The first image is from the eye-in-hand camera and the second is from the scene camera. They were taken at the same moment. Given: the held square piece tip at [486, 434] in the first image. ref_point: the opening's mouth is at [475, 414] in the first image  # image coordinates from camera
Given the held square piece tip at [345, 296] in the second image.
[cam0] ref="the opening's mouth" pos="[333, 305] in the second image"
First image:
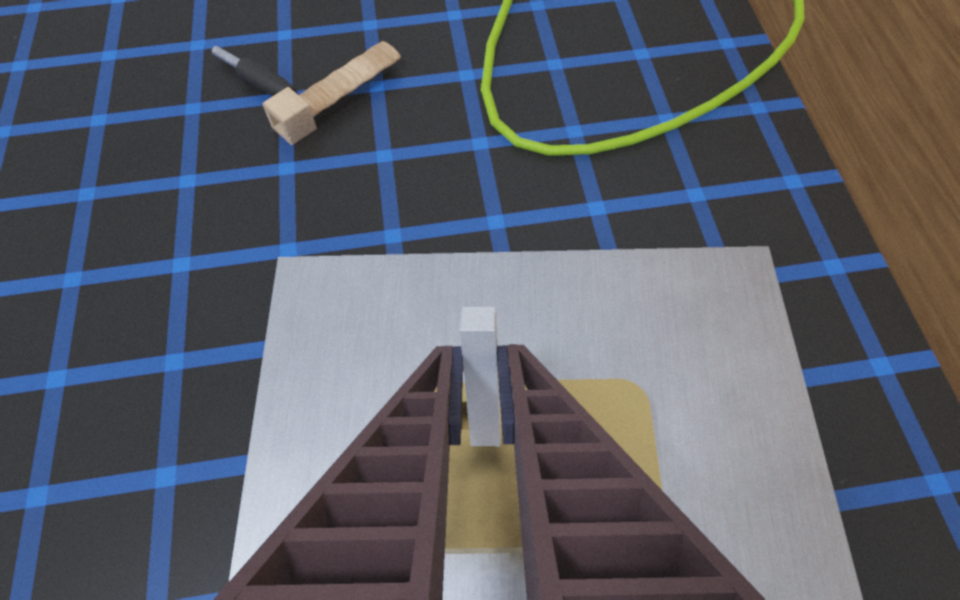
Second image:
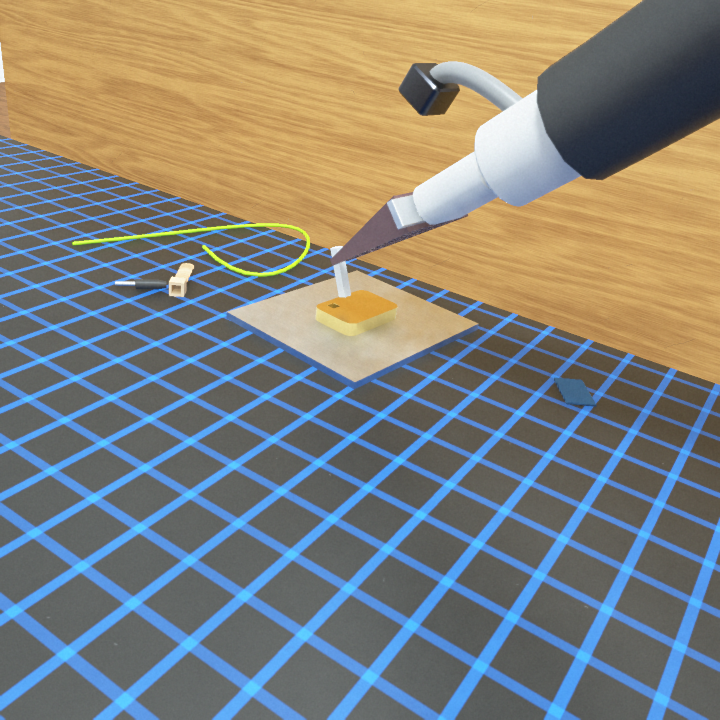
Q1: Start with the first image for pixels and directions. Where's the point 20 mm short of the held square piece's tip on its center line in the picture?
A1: [482, 385]
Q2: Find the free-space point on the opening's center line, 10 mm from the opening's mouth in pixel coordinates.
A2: [474, 403]
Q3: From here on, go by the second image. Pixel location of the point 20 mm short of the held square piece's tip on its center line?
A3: [341, 273]
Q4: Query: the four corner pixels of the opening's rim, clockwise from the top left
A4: [327, 305], [333, 302], [340, 306], [333, 308]
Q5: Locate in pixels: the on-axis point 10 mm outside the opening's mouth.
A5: [334, 295]
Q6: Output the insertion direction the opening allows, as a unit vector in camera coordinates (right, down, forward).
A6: [-0.11, 0.87, 0.48]
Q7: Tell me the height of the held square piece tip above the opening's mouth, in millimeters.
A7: 11.7
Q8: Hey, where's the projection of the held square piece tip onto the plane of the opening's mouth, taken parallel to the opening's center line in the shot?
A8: [343, 308]
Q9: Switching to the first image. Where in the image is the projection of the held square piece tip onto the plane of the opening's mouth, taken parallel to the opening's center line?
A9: [486, 446]
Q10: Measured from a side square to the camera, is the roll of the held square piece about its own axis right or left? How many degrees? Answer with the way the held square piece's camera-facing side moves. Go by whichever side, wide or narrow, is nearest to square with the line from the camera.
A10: 5° left
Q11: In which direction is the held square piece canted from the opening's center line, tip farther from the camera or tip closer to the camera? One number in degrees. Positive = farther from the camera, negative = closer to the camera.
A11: -20
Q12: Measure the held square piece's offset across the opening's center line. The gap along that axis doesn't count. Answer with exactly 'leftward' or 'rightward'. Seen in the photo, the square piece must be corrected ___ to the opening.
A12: leftward
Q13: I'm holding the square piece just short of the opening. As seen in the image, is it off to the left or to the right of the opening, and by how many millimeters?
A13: To the right, 2.7 mm
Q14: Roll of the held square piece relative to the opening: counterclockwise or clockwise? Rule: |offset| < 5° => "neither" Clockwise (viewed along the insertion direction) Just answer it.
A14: neither
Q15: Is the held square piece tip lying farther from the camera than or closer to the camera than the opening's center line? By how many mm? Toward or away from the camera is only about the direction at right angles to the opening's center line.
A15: 9.5 mm closer
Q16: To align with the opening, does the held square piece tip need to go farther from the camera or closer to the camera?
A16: Farther
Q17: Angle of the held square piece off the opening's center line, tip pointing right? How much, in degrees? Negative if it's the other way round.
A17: 1
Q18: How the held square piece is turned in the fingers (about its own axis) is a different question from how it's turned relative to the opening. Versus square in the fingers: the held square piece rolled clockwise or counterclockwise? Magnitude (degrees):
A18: 3° clockwise
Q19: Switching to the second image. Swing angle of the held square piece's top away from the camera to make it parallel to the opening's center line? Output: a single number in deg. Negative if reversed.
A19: -12
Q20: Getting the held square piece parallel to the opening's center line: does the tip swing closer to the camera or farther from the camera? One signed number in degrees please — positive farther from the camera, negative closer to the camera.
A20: 12
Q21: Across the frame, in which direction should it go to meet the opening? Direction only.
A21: left
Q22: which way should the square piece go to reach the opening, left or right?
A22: left
